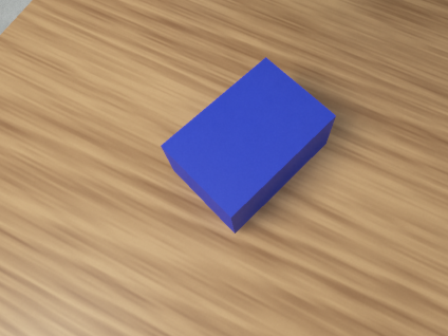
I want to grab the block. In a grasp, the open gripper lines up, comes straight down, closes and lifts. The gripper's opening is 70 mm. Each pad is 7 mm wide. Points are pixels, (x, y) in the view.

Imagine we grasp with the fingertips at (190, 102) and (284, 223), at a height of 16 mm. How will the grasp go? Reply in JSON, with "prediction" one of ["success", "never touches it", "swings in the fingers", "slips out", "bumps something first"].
{"prediction": "success"}
